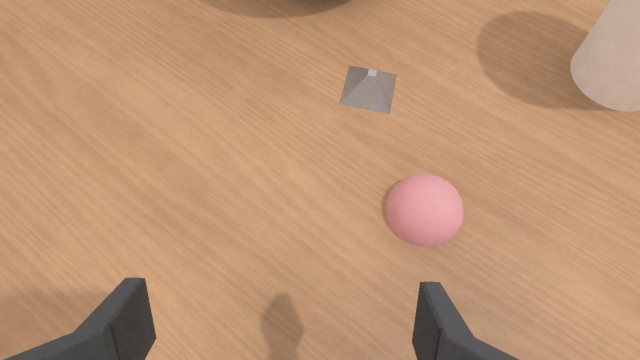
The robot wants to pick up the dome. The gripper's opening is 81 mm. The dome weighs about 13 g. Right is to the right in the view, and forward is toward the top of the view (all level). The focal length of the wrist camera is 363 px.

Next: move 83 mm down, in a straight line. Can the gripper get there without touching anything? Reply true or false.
false

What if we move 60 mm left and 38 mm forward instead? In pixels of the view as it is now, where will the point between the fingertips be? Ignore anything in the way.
(114, 193)

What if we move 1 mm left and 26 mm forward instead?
(284, 229)
